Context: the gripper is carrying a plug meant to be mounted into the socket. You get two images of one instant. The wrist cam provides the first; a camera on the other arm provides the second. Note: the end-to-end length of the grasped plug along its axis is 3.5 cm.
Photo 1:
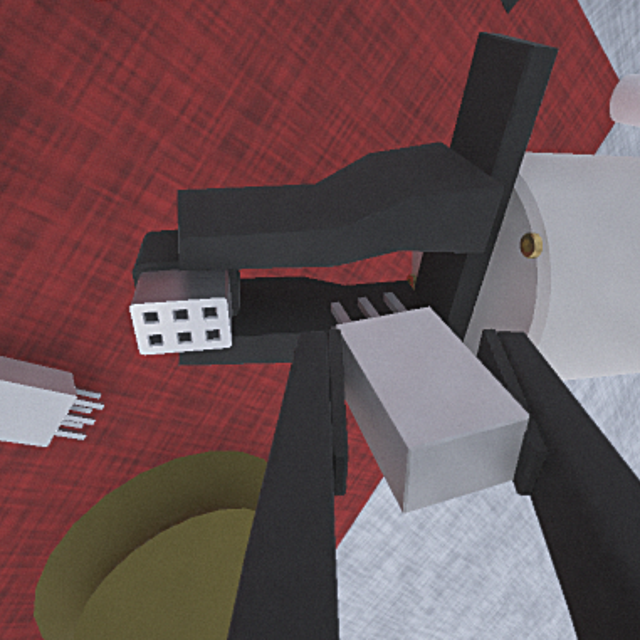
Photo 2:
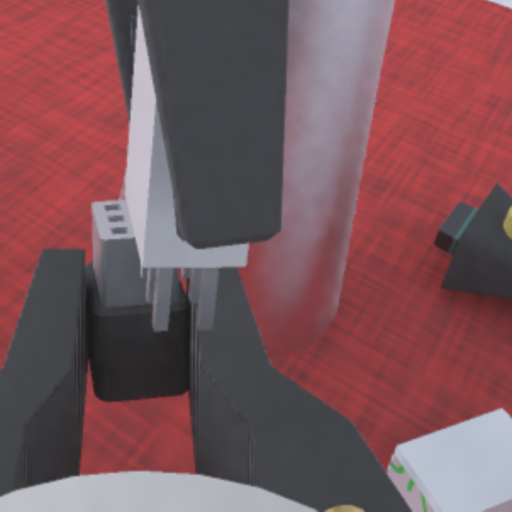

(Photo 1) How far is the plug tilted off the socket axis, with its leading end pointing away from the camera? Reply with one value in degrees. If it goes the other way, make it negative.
4

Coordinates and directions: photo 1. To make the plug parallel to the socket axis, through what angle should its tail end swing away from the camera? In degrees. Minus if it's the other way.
4

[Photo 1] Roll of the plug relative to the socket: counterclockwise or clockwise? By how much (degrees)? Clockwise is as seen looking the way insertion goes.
0°

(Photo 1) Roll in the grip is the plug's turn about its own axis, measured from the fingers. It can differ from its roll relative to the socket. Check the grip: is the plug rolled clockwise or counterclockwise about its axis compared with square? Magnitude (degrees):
Counterclockwise, 1°

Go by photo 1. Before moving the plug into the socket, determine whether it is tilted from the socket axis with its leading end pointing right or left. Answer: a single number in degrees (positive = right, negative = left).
-10

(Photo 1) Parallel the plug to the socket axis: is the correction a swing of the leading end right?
Yes

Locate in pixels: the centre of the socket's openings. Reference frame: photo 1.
(182, 326)

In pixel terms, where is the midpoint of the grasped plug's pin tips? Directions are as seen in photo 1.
(361, 313)

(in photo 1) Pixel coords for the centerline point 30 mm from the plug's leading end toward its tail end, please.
(447, 437)

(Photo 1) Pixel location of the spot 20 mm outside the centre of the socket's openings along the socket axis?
(168, 416)

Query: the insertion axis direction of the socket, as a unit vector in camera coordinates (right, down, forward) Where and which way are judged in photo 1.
[-0.13, -0.49, 0.86]

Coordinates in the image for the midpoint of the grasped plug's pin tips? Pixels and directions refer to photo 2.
(174, 299)

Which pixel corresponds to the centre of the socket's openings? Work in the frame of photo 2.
(132, 217)

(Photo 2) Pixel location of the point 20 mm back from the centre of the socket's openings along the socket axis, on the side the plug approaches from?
(130, 88)

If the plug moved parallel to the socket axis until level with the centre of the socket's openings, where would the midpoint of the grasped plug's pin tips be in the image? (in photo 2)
(174, 310)

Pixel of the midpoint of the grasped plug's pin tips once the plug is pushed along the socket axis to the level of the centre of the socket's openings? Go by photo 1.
(359, 308)

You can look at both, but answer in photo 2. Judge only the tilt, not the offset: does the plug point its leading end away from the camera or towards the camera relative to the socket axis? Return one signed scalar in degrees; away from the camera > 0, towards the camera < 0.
9
